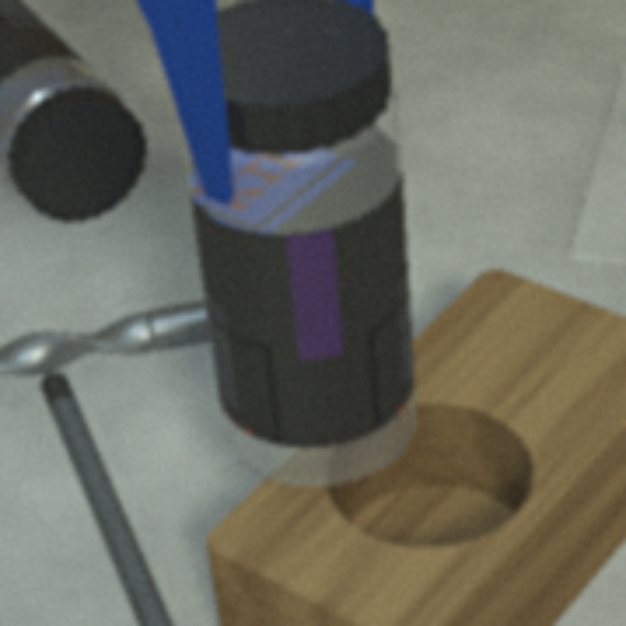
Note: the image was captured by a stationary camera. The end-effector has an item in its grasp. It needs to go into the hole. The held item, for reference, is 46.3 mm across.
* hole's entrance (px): (429, 472)
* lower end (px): (320, 425)
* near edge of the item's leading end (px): (323, 486)
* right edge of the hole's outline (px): (533, 464)
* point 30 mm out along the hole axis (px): (424, 380)
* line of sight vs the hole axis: 46°
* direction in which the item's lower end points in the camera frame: [0.06, 0.77, 0.63]
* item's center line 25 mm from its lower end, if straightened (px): (312, 344)
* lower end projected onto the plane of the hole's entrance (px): (326, 483)
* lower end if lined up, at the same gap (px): (426, 414)
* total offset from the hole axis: 25.4 mm
